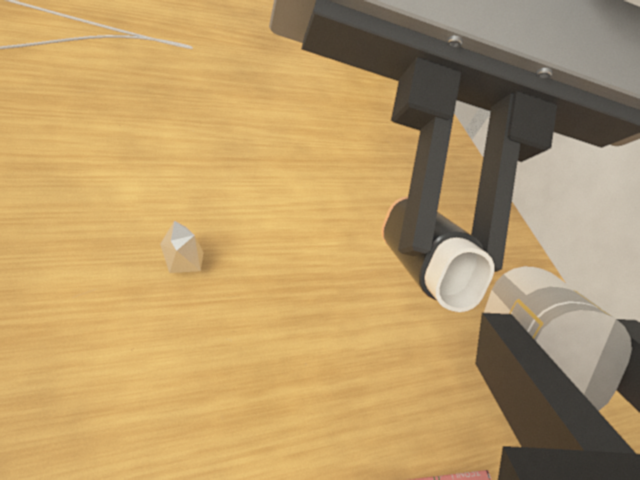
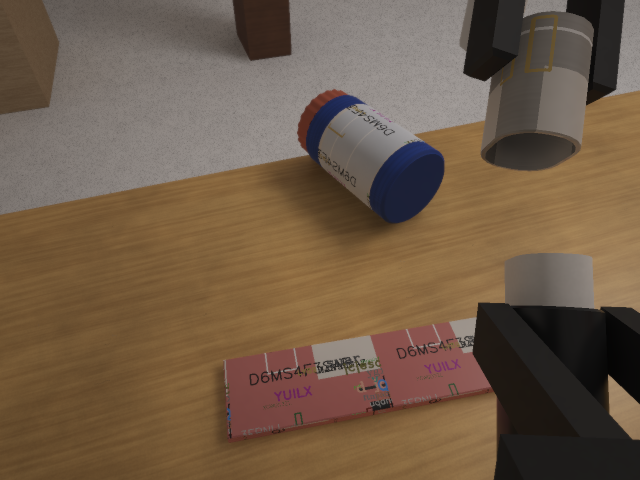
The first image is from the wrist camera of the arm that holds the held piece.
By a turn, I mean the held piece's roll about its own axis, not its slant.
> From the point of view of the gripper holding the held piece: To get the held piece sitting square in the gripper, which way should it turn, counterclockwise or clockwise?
counterclockwise

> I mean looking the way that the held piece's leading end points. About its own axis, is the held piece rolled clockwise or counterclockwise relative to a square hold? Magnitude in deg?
11 degrees clockwise

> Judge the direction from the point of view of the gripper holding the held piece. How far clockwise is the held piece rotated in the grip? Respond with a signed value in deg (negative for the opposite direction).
11

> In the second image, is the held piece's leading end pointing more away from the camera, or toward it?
toward
